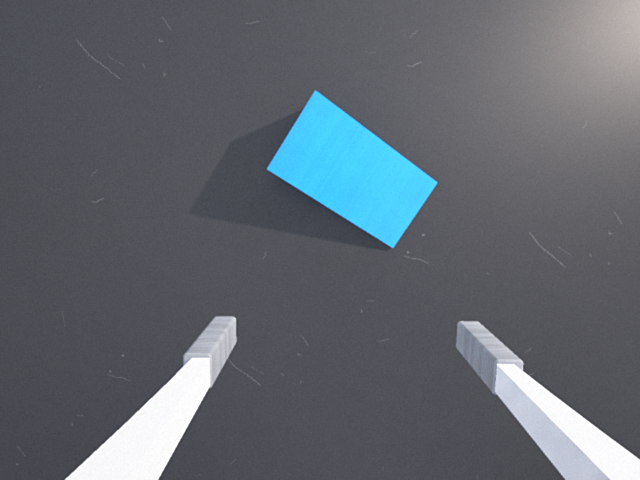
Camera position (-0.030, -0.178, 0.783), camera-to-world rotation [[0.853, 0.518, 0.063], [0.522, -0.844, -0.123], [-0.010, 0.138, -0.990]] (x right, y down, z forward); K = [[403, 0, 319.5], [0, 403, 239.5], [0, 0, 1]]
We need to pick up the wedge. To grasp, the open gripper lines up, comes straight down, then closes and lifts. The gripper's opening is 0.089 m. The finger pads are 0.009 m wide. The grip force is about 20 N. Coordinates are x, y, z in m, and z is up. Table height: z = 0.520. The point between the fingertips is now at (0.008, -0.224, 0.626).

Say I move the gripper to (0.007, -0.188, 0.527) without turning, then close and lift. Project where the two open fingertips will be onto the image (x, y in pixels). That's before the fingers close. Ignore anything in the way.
(295, 227) and (435, 230)

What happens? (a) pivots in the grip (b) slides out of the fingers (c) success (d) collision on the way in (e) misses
b
